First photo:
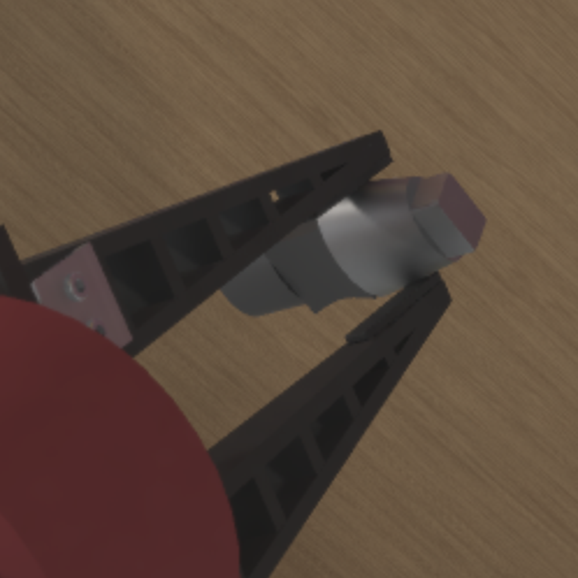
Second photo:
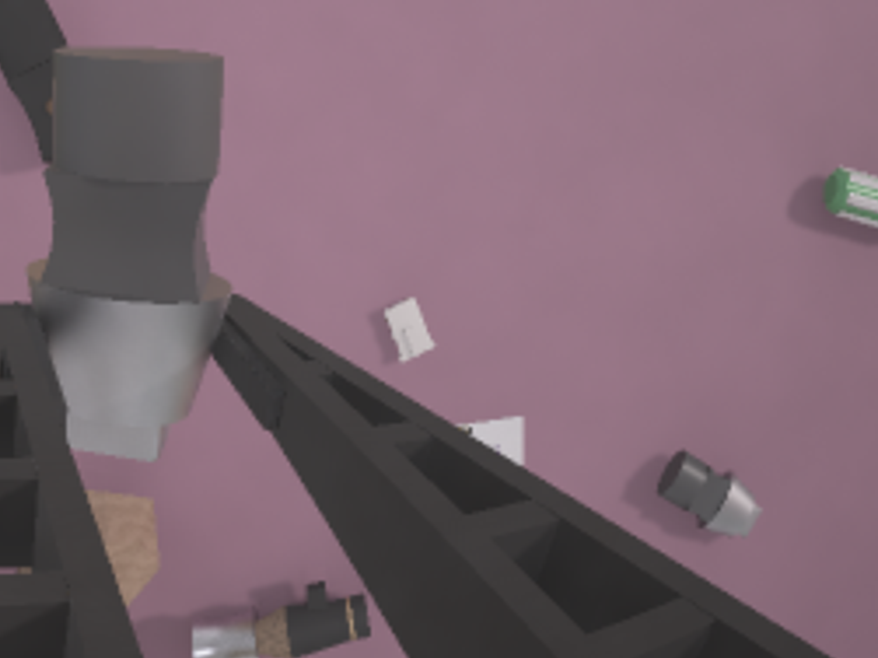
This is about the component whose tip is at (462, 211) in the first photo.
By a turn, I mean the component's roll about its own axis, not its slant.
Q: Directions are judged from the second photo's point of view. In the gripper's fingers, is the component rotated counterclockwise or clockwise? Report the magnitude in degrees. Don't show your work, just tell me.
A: 24.7° clockwise
